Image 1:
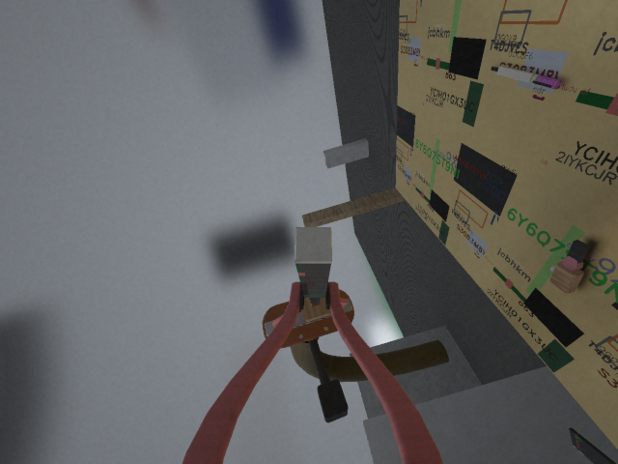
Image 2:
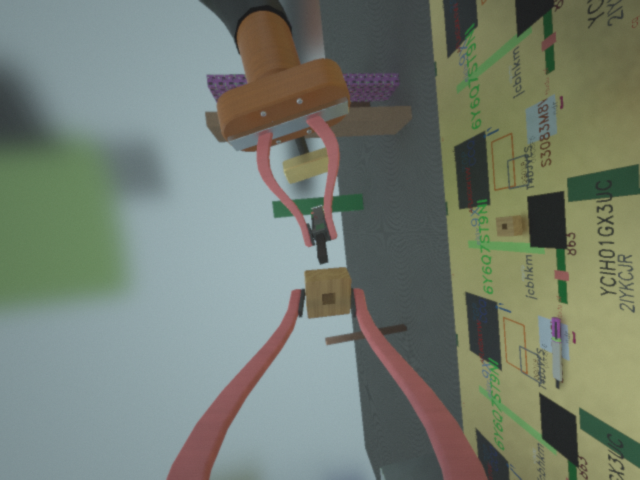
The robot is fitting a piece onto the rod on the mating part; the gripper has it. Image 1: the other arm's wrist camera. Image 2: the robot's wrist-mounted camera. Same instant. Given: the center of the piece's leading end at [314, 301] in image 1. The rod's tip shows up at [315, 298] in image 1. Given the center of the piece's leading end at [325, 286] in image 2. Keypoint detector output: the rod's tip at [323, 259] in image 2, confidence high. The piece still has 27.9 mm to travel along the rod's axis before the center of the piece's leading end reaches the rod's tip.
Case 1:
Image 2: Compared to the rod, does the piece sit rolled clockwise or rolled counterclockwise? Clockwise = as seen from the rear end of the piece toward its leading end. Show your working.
Across its leading end, its midline runs from [304, 288] to [345, 284]
Matched to the rod, that would run from [306, 293] to [345, 279]
So it's rolled about 16° clockwise
Answer: clockwise
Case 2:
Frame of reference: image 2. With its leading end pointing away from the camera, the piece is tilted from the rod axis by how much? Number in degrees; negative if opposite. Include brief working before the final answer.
Leading end at [325, 286]
10 mm back along its center line: [328, 295]
If it were straight, that would be at [326, 296]
The difference has a component of 0.2 px closer to the camera
At about 1.37 px/mm, that's 0.2 / 1.37 = 0.1 mm
Its rear end leans asin(0.1 / 10) = 1° that way, so its leading end points farther from the camera
Answer: 1
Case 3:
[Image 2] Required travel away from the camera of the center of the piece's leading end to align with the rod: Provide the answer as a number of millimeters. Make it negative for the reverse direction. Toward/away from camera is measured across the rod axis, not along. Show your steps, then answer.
Leading end at [325, 286], rod at [323, 259]
Gap along the axis ≈ 27.9 mm
Pushed straight on, it lands at [323, 263]
Its miss has a component of 3.4 px farther from the camera
Scale that way ≈ 1.2 px/mm
Offset = 3.4 / 1.2 = 2.8 mm
Answer: -2.8
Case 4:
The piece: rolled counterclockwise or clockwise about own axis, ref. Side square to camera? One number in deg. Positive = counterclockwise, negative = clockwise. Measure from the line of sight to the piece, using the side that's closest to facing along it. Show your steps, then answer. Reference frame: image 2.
Across its leading end, its midline runs from [304, 288] to [345, 284]
Square to the camera, that would run from [305, 291] to [345, 280]
So it's rolled about 11° clockwise
Answer: -11
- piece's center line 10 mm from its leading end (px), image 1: [316, 303]
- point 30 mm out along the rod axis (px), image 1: [315, 305]
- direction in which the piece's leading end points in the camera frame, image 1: [-0.09, -0.42, -0.90]
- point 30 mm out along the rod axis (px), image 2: [325, 284]
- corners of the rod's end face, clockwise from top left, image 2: [317, 257], [326, 254], [328, 262], [320, 265]
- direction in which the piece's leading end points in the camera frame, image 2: [-0.16, -0.40, 0.90]
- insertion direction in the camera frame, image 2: [-0.07, -0.43, 0.90]
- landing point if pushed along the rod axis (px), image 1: [314, 295]
